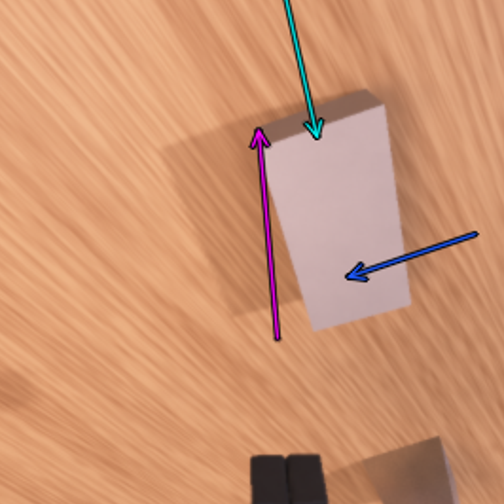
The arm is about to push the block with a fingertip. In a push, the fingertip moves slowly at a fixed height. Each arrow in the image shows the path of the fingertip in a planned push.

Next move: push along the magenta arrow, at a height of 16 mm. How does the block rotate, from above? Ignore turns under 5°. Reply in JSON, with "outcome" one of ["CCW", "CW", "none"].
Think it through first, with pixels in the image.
The push goes from (277, 338) to (258, 131).
In the image, it goes mostly up.
The center of mass is at (337, 221). Projected to the push's height, it's at (340, 227).
The push's line passes left of the center of mass.
Pushing up, left of the center of mass, turns it clockwise.
Answer: {"outcome": "CW"}
